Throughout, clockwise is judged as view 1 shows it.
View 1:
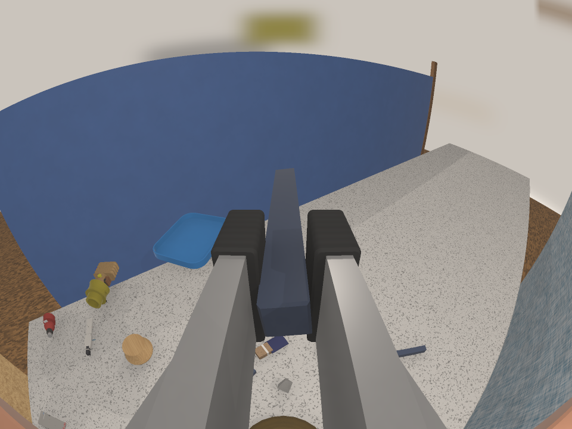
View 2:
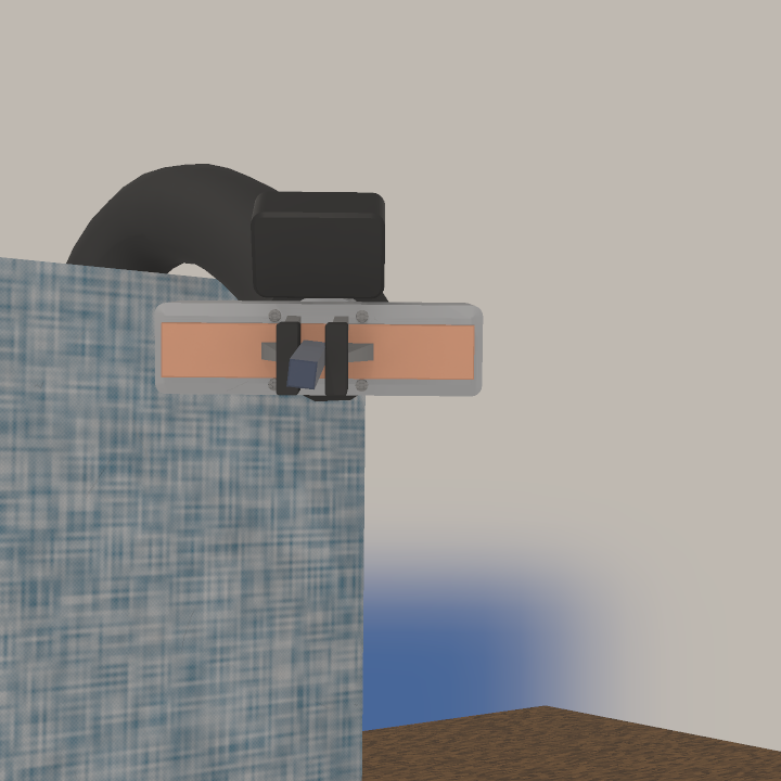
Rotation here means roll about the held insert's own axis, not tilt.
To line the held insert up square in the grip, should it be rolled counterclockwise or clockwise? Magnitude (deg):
6° clockwise
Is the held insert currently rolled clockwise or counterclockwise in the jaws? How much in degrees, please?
6° counterclockwise
